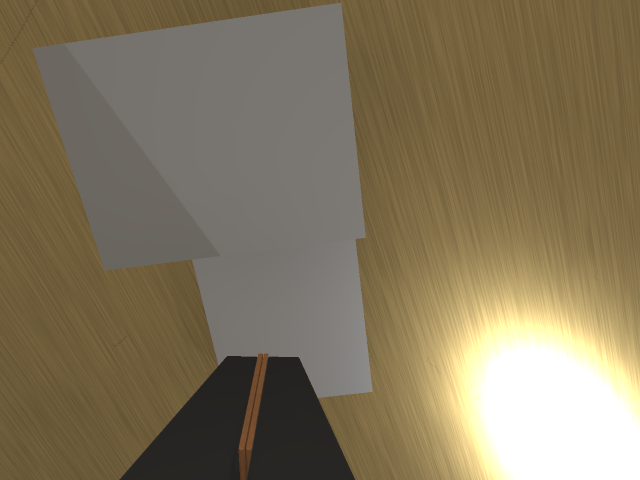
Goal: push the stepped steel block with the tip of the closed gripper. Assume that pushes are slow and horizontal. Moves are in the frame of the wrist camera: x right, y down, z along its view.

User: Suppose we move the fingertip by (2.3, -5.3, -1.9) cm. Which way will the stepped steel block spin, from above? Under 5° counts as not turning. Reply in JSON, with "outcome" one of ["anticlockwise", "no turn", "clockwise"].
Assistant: {"outcome": "anticlockwise"}

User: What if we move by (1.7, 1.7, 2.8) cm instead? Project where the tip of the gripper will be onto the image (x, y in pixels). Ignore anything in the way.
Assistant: (339, 418)

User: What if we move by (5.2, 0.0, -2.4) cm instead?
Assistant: (574, 439)

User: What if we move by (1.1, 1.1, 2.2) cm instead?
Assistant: (318, 404)

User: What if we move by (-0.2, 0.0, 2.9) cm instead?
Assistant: (268, 353)

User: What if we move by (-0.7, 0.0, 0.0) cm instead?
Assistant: (232, 388)
